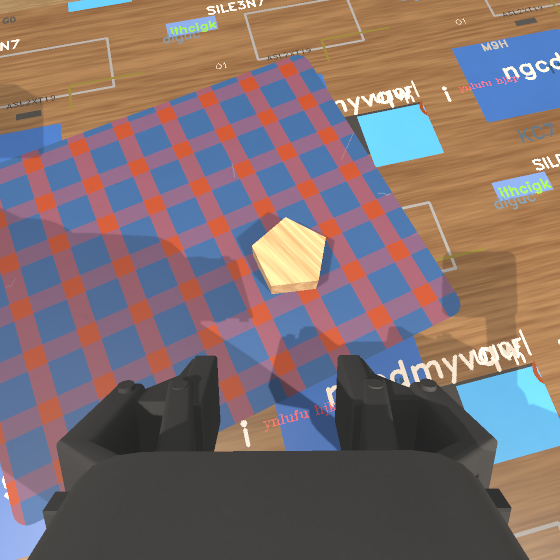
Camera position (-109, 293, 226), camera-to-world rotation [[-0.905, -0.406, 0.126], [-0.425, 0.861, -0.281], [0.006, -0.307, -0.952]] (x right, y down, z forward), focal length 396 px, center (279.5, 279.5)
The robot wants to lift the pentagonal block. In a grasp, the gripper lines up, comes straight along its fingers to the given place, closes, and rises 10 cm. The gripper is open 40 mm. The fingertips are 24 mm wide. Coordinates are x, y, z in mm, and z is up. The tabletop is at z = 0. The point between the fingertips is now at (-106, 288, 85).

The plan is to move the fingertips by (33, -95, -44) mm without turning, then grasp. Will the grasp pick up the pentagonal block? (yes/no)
no

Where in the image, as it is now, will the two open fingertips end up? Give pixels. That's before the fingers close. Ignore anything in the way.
(259, 195) and (335, 195)

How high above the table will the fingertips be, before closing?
42 mm
